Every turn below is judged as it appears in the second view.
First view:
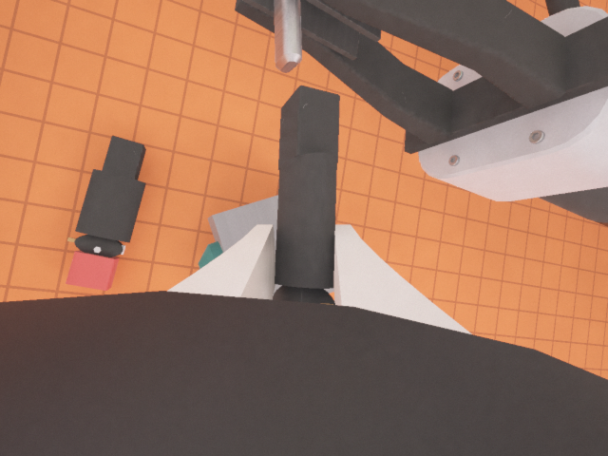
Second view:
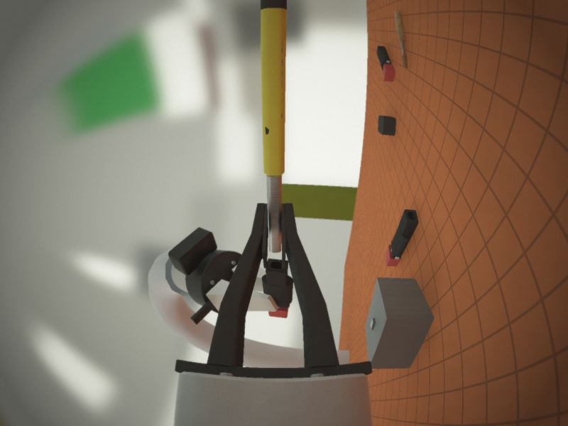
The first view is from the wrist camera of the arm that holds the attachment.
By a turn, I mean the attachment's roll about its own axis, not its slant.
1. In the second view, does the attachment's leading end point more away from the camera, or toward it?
Toward
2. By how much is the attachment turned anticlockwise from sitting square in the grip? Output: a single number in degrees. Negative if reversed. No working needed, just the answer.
26
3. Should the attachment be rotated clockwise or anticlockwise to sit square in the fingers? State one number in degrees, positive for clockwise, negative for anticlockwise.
26
